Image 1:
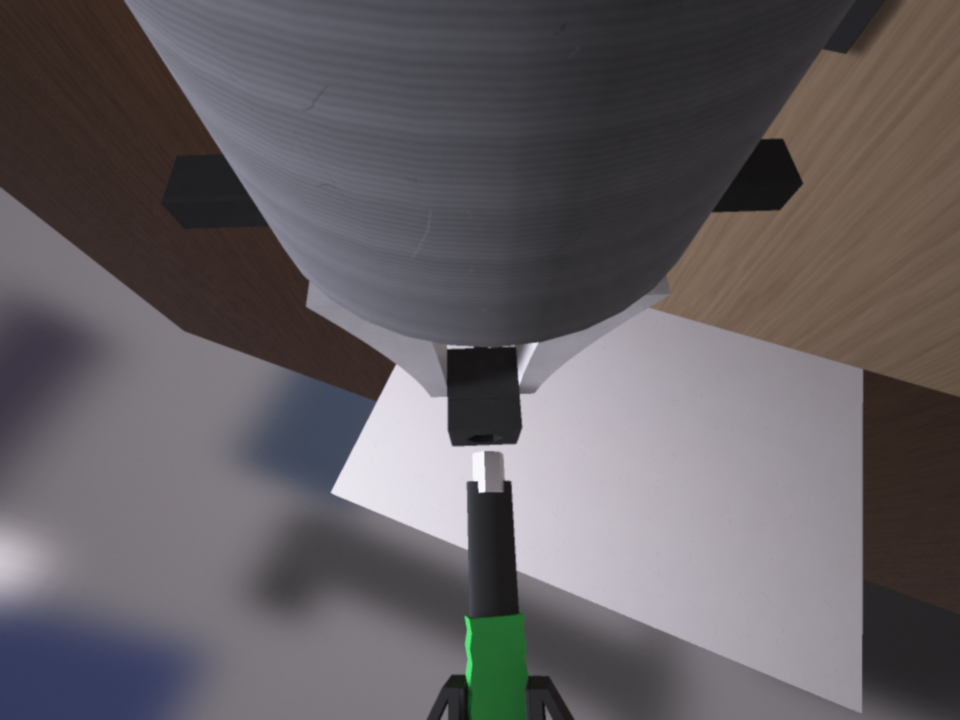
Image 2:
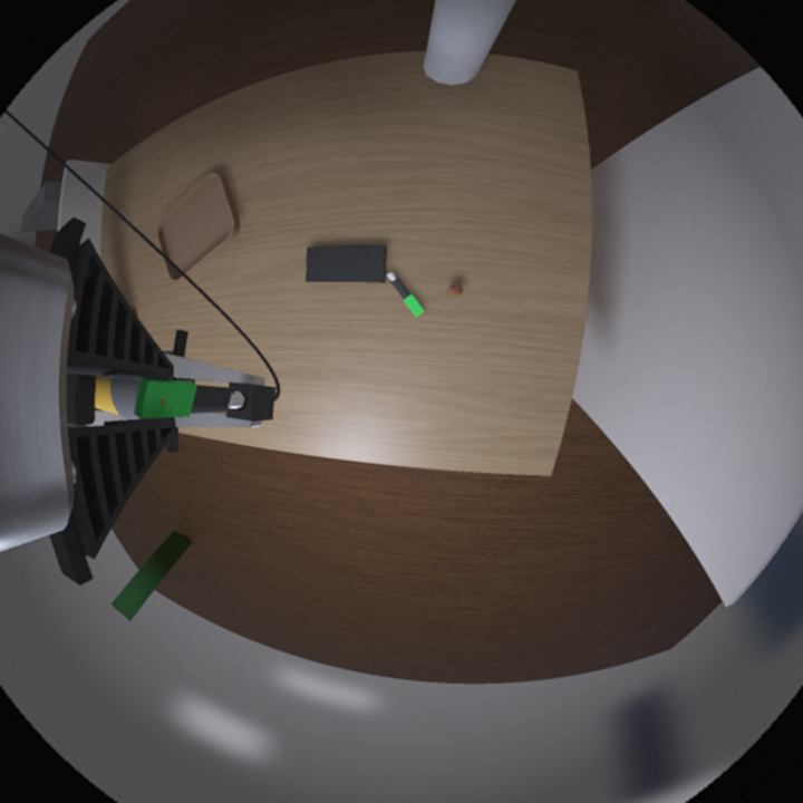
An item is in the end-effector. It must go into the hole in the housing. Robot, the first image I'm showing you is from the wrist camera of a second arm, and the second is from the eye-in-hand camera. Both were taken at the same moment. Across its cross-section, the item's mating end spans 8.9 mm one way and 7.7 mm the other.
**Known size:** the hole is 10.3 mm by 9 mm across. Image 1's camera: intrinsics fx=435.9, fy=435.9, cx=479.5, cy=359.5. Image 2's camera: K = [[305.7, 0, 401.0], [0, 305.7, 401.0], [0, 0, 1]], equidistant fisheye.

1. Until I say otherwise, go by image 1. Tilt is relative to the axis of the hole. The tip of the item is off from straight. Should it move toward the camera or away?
away
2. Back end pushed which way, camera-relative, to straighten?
Toward the camera.
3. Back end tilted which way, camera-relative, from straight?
Away from the camera.
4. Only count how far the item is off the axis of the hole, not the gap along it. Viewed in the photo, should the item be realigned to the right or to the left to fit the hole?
Left
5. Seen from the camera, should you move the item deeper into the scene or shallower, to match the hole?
Shallower
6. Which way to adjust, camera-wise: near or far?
Near.
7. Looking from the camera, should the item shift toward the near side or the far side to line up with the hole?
Near side
